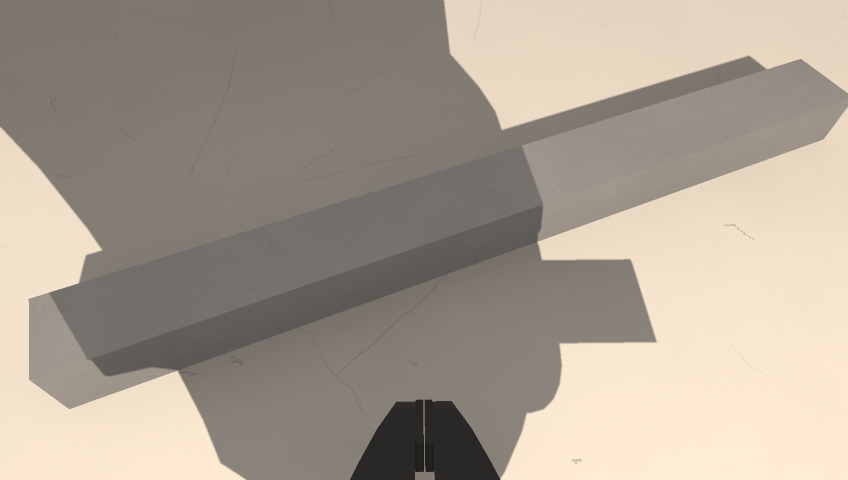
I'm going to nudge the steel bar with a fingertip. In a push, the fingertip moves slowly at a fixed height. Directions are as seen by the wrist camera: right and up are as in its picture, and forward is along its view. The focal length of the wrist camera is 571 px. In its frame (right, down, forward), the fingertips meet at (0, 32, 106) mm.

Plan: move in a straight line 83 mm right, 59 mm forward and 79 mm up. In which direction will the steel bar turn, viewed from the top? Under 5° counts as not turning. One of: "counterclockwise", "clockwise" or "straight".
counterclockwise

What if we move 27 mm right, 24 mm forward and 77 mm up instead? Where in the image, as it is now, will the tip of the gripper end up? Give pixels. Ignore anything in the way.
(541, 43)
